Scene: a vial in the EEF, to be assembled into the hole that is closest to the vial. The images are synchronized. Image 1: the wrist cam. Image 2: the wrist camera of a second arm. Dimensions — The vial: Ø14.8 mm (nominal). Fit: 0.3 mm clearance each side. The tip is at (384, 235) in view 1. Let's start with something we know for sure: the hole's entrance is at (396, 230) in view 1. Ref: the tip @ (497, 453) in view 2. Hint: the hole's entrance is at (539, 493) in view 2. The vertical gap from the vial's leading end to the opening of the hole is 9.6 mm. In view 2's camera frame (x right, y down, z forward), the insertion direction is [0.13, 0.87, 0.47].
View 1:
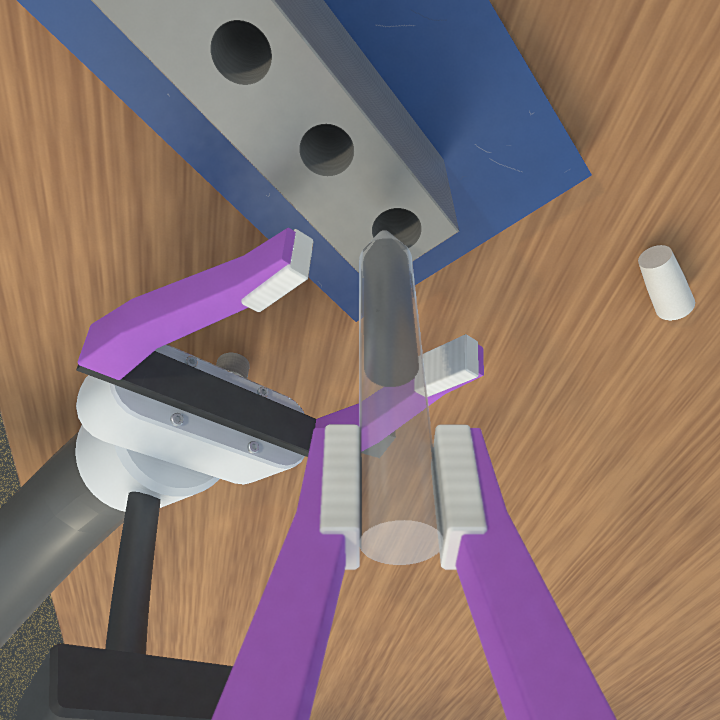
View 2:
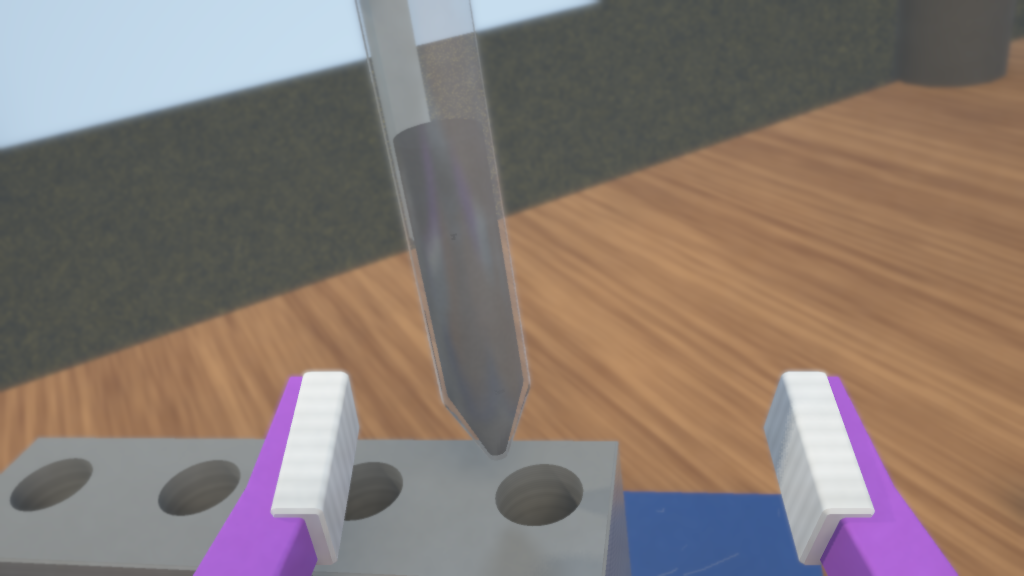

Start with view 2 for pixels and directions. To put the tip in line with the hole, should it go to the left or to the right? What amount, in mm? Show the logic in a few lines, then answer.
Tip at (497, 453), hole at (539, 493)
Gap along the axis ≈ 9.6 mm
Pushed straight in, it lands at (505, 496)
Its miss has a component of 33.3 px to the left
Scale that way ≈ 5.73 px/mm
Offset = 33.3 / 5.73 = 5.8 mm
So: 5.8 mm right
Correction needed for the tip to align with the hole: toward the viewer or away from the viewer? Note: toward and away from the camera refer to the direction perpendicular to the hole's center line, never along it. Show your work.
View 2: tip at (497, 453), hole at (539, 493)
View 1: tip at (384, 235), hole at (396, 230)
Let g be the gap along the axis, d the offset away from view 2's camera, and s the offset to the right in view 2
s ≈ -5.8 mm
In view 2 it looks 7.7 mm out along the axis: 0.74 g + 0.67 d + 0.02 s = 7.7
In view 1 it looks 1.2 mm out along the axis: 0.52 g - 0.64 d + 0.56 s = 1.2
Solving: g = 9.7 mm, d = 0.9 mm
So: toward
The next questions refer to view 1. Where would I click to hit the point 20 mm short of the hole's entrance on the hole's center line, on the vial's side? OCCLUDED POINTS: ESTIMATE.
(399, 267)
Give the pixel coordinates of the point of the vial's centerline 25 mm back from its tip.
(386, 286)
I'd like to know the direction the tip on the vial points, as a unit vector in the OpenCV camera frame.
[0.00, -0.68, 0.73]
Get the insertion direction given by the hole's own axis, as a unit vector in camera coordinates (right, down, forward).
[0.00, -0.69, 0.73]
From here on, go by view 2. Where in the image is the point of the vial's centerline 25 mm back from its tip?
(474, 327)
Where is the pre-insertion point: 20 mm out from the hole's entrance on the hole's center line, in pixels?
(524, 400)
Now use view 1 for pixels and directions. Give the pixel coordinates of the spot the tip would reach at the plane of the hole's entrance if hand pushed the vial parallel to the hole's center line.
(383, 218)
